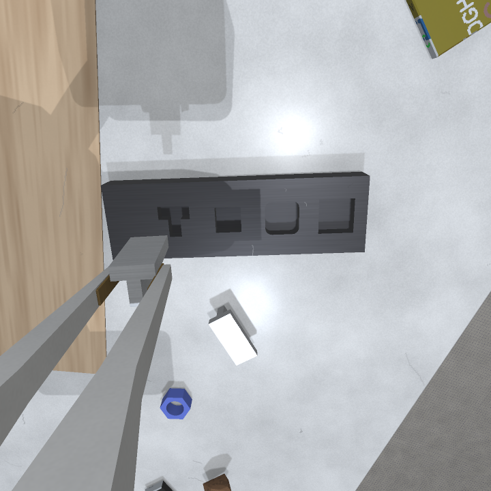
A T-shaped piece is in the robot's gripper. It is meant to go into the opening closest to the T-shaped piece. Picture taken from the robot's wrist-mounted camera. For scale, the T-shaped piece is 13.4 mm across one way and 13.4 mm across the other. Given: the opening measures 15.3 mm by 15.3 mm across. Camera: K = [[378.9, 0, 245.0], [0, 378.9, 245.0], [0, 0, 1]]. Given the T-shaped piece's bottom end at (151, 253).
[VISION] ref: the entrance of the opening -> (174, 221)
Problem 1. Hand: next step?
Swing the T-shaped piece's tail end 4° left, pivoting on its tip. Then guide it straight in.
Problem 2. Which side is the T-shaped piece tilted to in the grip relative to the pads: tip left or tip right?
left
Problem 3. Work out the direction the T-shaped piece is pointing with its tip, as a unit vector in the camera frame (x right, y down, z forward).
[-0.07, -0.31, 0.95]
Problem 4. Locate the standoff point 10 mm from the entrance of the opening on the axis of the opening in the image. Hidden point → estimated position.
(170, 227)
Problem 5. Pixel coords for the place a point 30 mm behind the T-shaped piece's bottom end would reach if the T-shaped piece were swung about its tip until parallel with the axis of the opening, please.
(127, 287)
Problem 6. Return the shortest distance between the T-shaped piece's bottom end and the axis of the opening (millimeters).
0 mm
